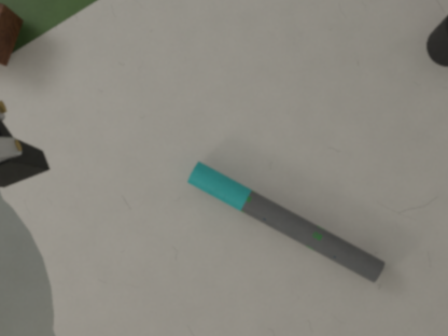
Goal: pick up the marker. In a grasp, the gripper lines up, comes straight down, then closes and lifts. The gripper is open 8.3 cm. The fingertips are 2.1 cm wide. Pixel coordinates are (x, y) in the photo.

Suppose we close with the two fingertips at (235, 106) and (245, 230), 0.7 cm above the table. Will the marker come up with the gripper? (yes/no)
yes
